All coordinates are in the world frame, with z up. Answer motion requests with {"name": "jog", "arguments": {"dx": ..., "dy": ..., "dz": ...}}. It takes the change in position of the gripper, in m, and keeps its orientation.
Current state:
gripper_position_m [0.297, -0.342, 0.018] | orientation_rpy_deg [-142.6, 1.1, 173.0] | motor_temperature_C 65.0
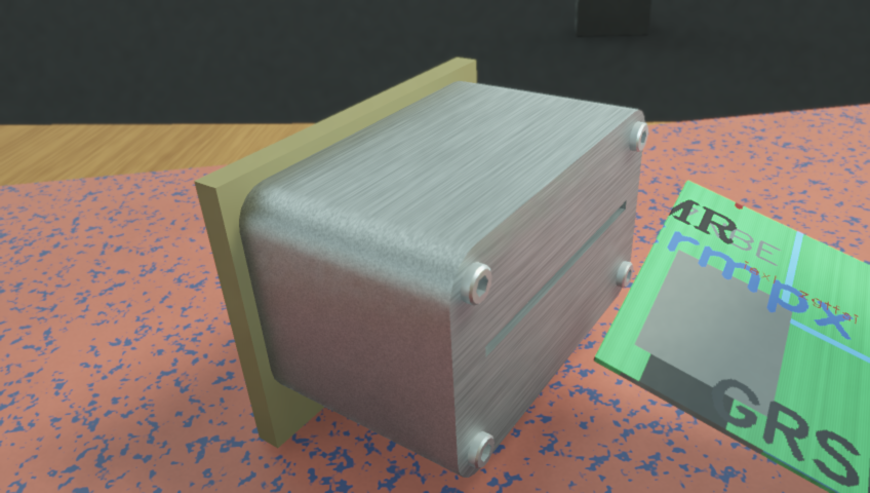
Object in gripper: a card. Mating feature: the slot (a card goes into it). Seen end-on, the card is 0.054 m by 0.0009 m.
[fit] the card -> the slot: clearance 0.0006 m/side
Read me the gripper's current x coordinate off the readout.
0.297 m
